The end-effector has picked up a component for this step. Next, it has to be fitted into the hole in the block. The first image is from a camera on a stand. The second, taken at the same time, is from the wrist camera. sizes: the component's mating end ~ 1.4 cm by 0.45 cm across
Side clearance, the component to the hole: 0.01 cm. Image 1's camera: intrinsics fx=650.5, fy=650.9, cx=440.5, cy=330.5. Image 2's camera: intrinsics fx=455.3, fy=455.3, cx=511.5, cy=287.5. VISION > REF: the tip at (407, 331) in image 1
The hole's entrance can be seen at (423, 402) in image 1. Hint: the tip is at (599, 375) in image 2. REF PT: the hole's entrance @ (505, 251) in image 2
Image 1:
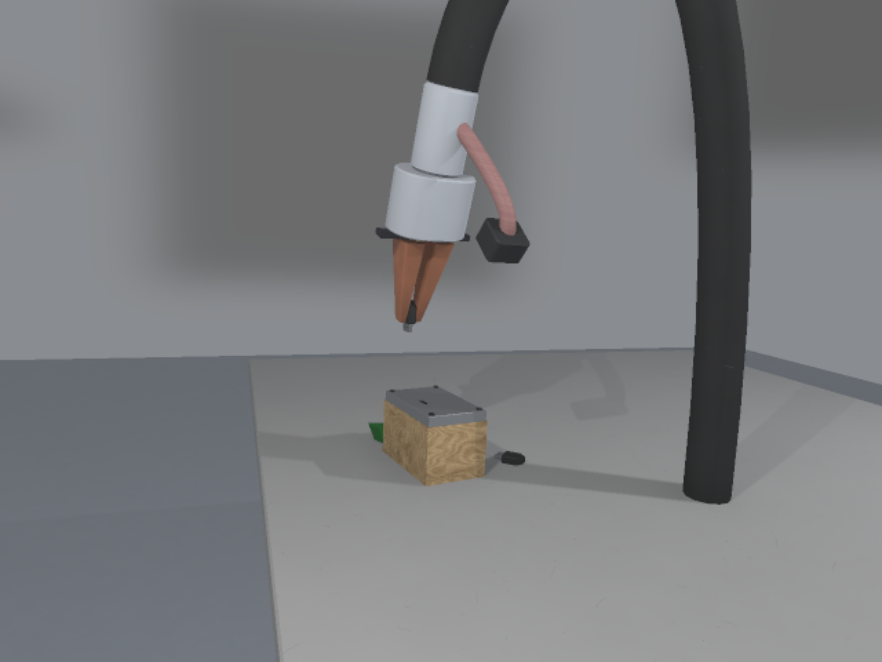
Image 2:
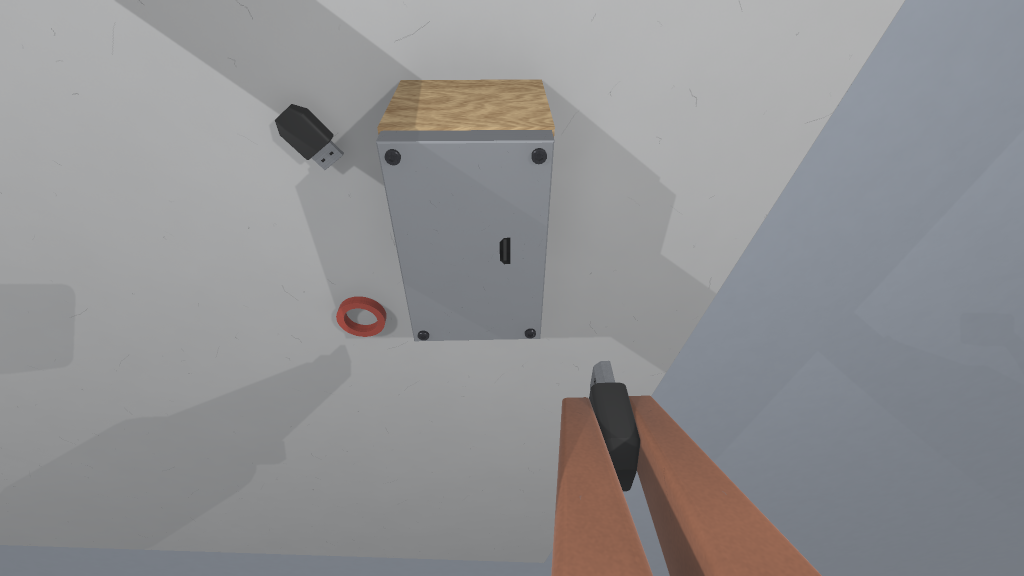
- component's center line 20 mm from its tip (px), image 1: (408, 311)
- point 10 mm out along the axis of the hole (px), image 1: (423, 392)
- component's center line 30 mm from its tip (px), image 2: (620, 474)
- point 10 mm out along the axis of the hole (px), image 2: (505, 265)
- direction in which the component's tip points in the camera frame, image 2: [-0.03, -0.65, 0.76]
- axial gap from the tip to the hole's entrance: 77.8 mm
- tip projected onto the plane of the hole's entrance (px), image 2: (566, 229)
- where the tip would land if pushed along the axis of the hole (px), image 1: (405, 407)

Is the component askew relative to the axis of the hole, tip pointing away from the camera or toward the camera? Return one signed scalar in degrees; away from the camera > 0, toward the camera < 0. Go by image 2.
0

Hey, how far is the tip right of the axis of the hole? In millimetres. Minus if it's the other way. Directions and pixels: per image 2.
27.1

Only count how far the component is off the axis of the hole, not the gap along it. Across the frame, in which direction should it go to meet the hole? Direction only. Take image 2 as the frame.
left

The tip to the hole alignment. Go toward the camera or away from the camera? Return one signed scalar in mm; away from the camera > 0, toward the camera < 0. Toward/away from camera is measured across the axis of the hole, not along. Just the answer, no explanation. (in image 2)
7.2
